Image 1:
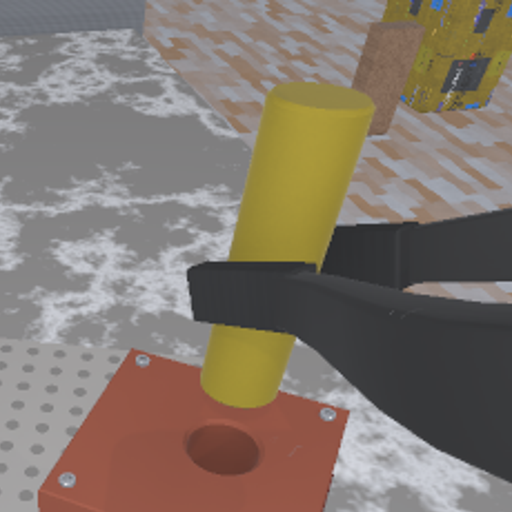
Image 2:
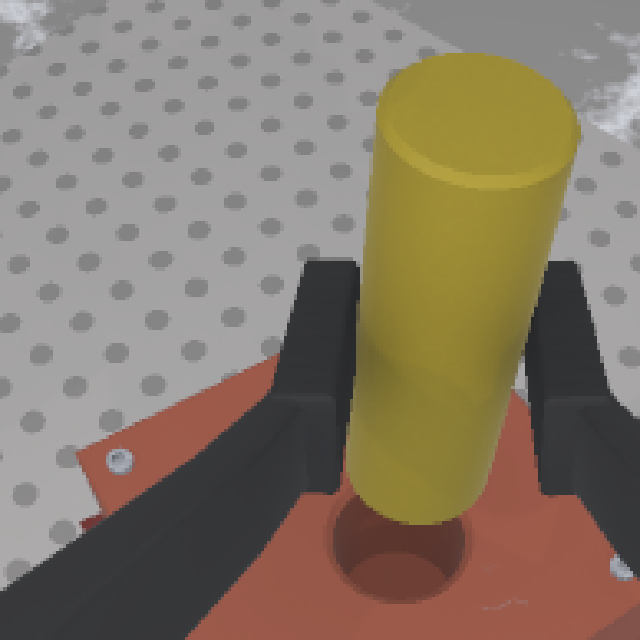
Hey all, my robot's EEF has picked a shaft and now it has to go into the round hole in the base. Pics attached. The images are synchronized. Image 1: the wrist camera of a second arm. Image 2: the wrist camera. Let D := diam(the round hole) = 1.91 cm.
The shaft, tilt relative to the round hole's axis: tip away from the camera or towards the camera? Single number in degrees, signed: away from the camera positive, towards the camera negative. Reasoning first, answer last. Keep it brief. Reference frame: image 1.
Tip at (237, 387)
50 mm back along its center line: (301, 166)
If it were straight, that would be at (298, 174)
The difference has a component of 9.2 px away from the camera
At about 2.31 px/mm, that's 9.2 / 2.31 = 4.0 mm
Its rear end leans asin(4.0 / 50) = 5° that way, so its tip points towards the camera
=> -5
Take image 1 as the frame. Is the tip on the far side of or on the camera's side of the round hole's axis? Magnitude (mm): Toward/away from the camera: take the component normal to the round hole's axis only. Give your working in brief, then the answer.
Image 1: tip at (237, 387), round hole at (223, 446)
Image 2: tip at (417, 465), round hole at (399, 536)
Let g be the gap along the axis, d the offset away from image 1's camera, and s the offset to the right in image 1
s ≈ -0.8 mm
In image 1 it looks 14.7 mm out along the axis: 0.73 g + 0.68 d = 14.7
In image 2 it looks 2.0 mm across the axis (right is positive): 0.76 d + 0.65 s = 2.0
Solving: g = 17.0 mm, d = 3.3 mm
=> 3.3 mm to the far side
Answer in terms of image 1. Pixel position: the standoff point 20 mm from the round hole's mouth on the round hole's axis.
(241, 386)
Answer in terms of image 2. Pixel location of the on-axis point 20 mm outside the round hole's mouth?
(401, 471)
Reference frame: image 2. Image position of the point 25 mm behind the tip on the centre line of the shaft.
(437, 352)
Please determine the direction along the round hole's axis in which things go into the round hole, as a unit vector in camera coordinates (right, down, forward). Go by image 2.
[-0.07, 0.71, 0.70]
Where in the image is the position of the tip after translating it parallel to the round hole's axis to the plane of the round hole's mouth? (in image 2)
(413, 519)
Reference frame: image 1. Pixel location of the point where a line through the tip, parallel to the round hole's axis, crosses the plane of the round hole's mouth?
(223, 437)
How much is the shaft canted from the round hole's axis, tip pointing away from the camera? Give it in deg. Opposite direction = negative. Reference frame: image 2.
-3
